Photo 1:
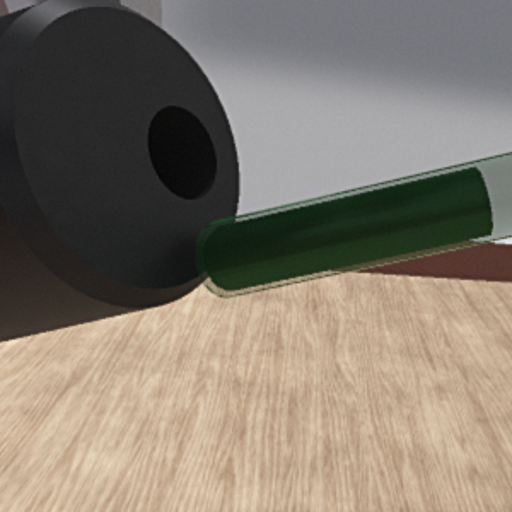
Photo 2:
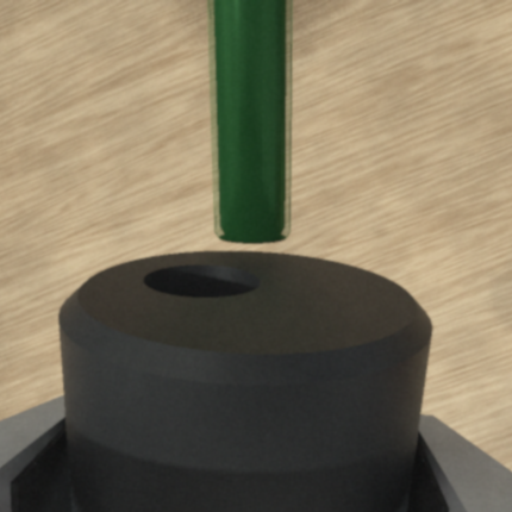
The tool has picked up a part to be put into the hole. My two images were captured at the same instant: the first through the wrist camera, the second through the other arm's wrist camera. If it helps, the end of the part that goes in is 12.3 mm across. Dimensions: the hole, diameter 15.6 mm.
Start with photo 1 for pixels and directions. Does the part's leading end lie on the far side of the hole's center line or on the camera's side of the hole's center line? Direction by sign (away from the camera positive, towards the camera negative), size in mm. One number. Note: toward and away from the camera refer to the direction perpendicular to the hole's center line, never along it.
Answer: -2.2

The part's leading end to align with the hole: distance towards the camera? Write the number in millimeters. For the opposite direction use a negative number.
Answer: -2.2

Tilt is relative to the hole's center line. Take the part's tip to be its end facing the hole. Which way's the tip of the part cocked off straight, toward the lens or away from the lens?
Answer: Toward

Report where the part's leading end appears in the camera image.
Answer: [217, 260]

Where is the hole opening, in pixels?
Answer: [184, 152]

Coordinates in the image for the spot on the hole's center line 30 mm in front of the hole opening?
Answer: [352, 106]

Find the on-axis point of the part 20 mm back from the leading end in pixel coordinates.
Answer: [335, 234]

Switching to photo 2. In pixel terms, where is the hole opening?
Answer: [202, 279]

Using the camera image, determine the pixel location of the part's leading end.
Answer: [252, 237]

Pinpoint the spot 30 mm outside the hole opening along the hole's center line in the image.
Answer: [205, 38]

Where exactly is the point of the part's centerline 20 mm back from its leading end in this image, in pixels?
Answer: [251, 106]

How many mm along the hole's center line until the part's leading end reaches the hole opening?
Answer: 2.5 mm

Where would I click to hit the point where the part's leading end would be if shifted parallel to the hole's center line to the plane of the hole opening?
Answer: [252, 252]

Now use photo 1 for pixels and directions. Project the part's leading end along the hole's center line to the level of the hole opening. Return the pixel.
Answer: [204, 263]

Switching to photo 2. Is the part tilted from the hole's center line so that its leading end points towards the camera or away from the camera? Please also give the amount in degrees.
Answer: 1.8° towards

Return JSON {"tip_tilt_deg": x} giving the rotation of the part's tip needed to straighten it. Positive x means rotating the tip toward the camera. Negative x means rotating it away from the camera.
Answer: {"tip_tilt_deg": -1.8}
